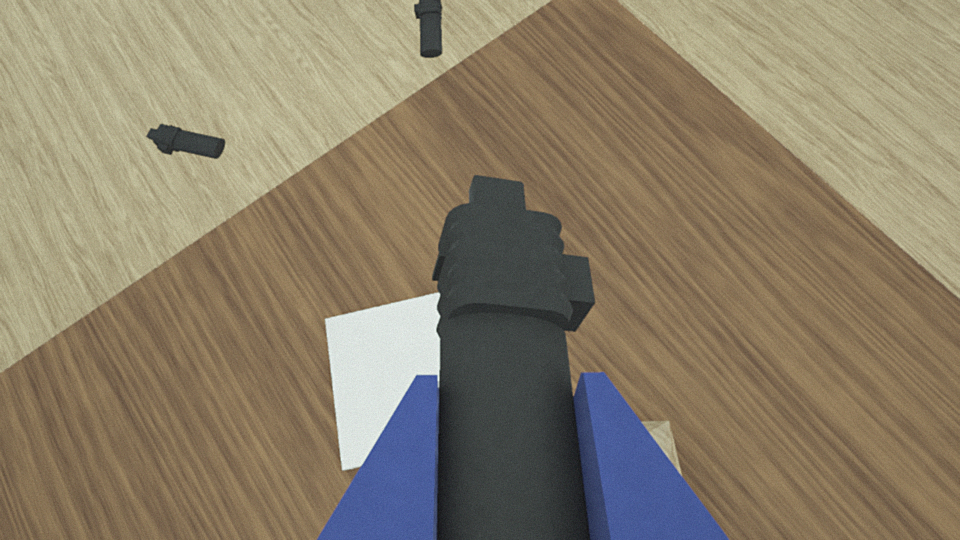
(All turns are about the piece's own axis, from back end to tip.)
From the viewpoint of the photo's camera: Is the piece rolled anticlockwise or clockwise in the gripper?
Clockwise
